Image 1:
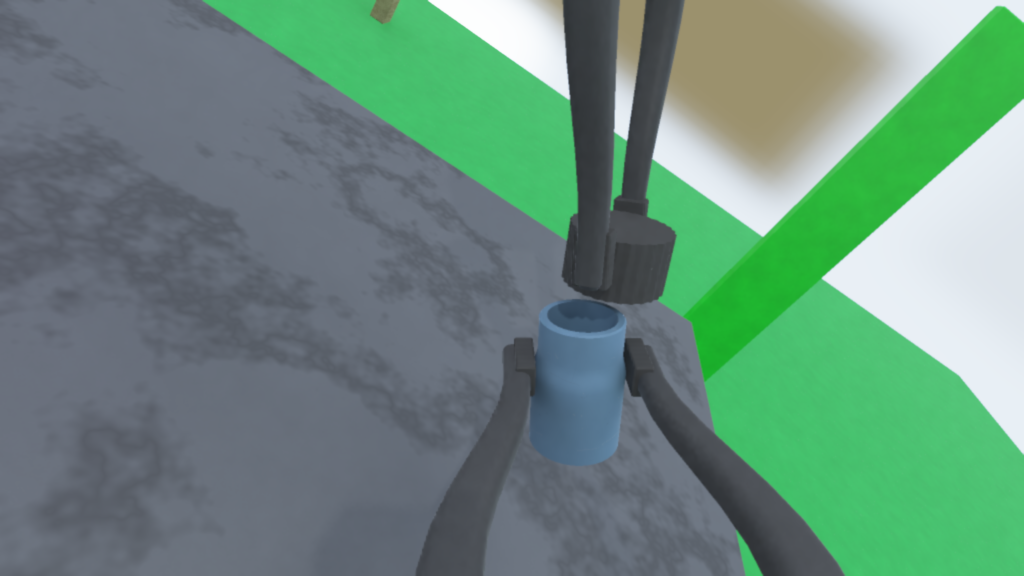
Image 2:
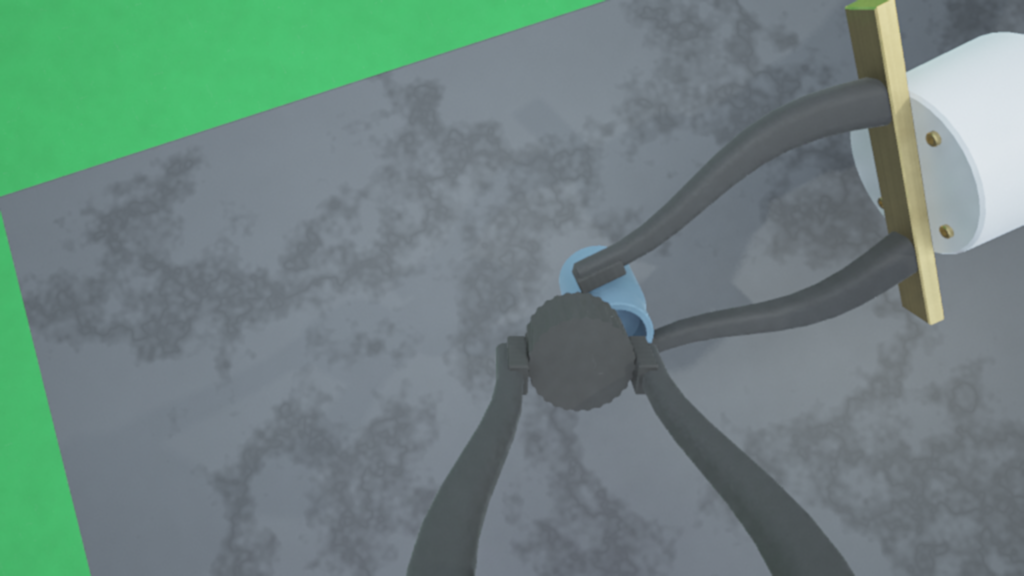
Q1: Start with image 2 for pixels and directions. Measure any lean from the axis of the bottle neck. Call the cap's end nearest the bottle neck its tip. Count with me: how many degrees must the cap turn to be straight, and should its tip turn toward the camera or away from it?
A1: 5 degrees, toward the camera.
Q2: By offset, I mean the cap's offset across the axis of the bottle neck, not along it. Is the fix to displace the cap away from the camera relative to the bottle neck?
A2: Yes
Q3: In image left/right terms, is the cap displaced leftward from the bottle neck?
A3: Yes
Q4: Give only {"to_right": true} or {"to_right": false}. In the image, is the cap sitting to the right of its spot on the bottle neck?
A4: {"to_right": false}
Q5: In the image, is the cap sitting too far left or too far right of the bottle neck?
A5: Left
